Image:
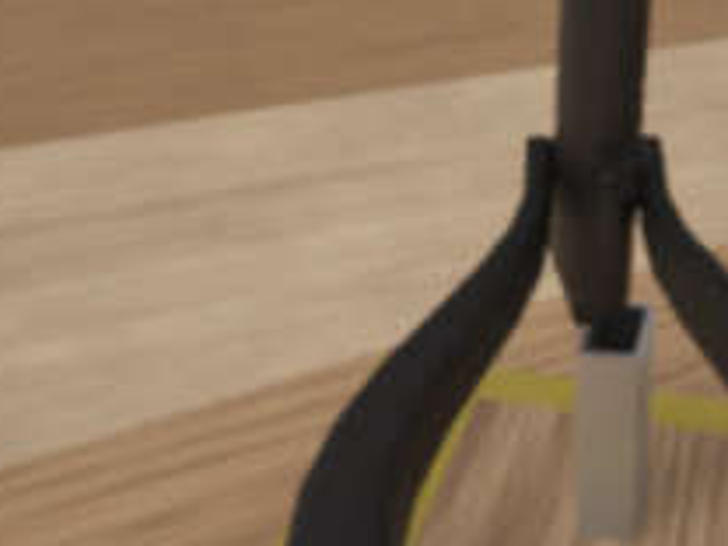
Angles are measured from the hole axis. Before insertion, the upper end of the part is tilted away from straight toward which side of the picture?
Right

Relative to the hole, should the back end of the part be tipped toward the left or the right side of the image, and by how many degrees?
Toward the left side, 2.0 degrees

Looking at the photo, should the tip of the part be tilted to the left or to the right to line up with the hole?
To the right.

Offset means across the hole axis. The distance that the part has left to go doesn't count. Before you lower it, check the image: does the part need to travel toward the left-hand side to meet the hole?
No

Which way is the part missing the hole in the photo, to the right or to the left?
It's missing it to the left.

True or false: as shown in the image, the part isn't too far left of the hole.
False

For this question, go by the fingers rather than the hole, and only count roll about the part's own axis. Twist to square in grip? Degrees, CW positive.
+11.9°

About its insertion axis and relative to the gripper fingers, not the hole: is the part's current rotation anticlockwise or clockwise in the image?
anticlockwise

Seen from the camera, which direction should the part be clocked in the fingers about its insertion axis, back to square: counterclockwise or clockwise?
clockwise

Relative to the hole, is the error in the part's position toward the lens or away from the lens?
Away from the lens

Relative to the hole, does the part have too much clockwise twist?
No.

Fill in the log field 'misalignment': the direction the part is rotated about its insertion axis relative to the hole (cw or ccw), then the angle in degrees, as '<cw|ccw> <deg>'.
ccw 24.3
